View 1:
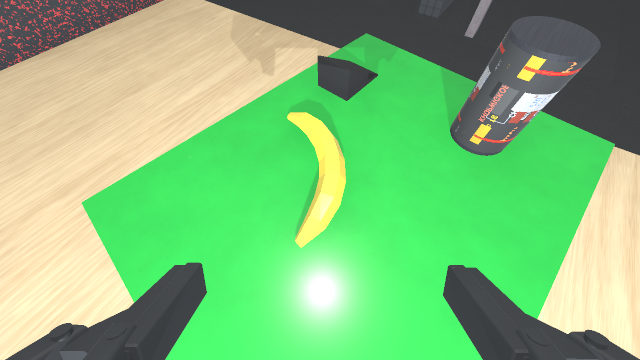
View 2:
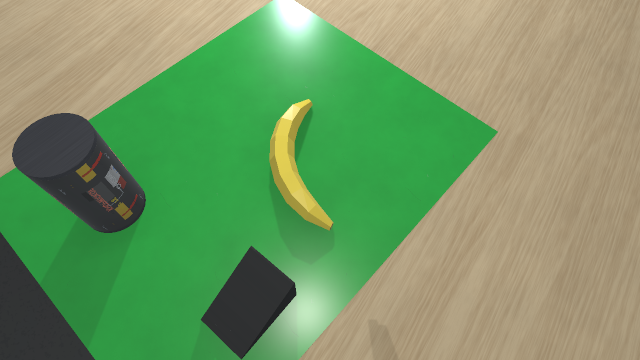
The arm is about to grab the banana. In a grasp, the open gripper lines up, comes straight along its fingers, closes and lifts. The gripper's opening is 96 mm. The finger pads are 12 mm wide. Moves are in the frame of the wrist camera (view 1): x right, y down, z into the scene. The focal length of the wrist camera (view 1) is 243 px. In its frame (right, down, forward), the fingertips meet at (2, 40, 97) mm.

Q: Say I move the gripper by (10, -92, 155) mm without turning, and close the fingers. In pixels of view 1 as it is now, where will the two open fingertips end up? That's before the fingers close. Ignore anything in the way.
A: (284, 129) and (377, 129)

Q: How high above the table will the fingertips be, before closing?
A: 47 mm

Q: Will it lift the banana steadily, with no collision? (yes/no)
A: no

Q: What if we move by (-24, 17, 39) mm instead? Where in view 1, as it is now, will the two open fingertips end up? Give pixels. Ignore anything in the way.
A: (194, 279) and (365, 281)

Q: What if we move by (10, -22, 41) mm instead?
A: (255, 210) and (424, 211)

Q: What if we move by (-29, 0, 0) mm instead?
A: (132, 278) and (371, 280)

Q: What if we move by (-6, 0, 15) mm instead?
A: (206, 265) and (414, 267)
